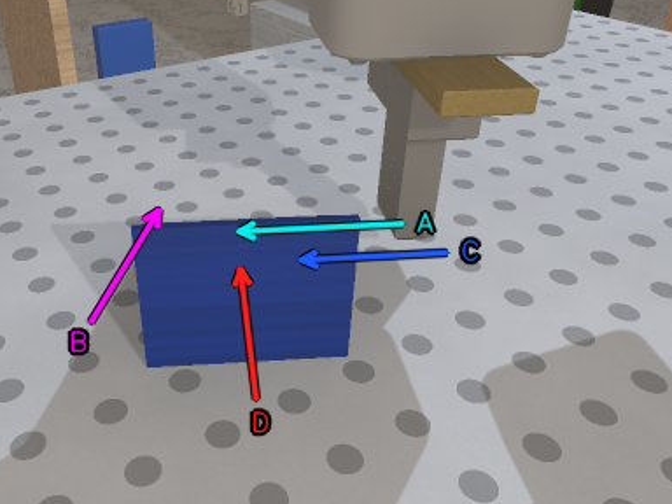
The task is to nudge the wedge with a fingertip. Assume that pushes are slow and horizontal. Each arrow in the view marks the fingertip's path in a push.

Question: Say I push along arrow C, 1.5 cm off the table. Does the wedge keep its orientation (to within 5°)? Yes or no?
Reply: Yes
